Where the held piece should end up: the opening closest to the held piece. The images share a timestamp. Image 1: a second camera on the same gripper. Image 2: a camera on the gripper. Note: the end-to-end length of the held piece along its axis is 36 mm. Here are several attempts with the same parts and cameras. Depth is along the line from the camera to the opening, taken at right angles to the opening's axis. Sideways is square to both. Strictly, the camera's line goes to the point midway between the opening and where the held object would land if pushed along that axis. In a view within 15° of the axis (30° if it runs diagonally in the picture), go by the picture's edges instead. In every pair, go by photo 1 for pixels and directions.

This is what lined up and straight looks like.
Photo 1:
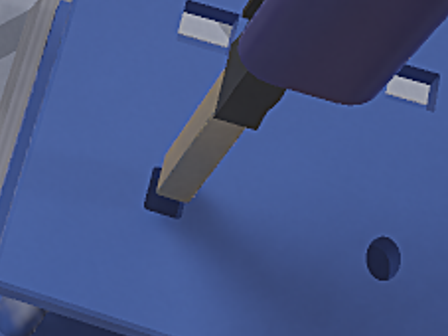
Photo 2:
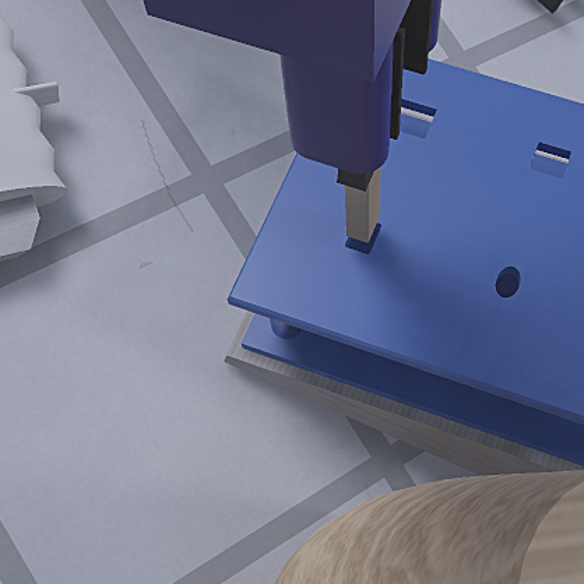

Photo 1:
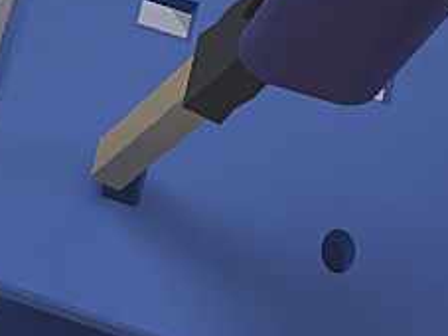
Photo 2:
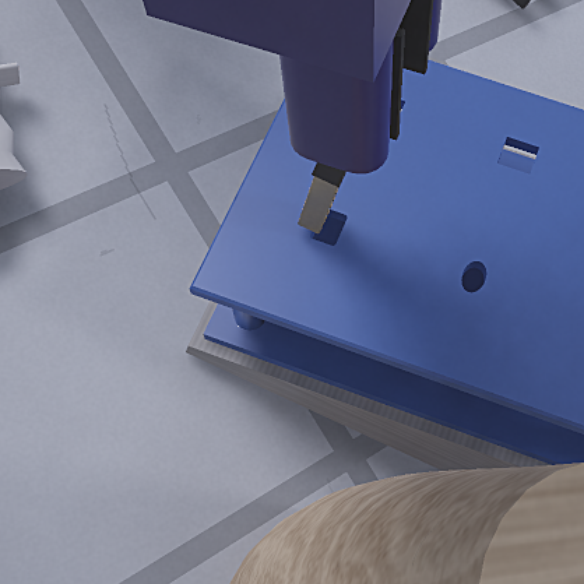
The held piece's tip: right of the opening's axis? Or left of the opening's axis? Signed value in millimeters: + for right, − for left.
-2.1
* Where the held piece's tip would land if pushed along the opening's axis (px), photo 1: (103, 173)

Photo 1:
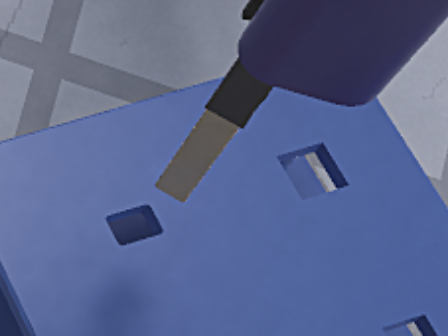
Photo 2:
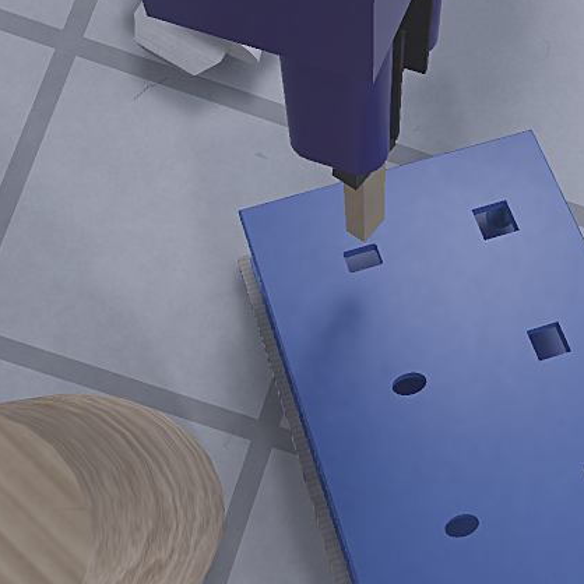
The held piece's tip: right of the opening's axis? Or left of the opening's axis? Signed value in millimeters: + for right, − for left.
+1.0
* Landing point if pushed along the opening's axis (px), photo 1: (139, 233)

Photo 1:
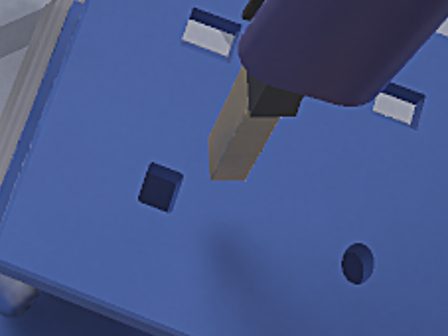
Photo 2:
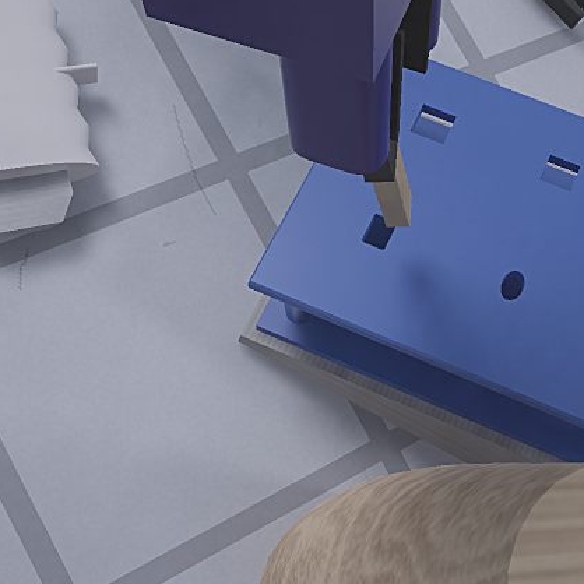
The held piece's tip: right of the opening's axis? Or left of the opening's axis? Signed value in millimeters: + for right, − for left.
+3.3
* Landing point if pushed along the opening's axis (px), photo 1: (185, 207)

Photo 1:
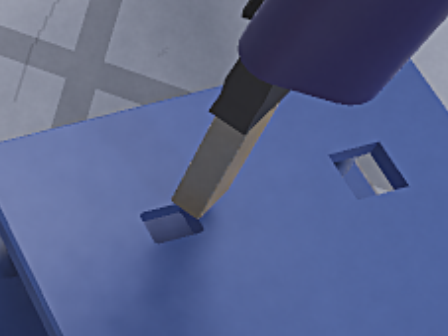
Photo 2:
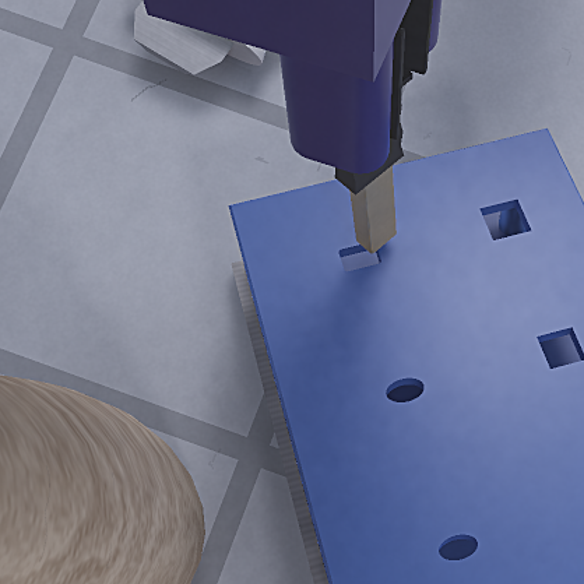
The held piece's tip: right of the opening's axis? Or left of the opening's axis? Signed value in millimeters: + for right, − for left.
+0.9
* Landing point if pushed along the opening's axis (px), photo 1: (192, 206)
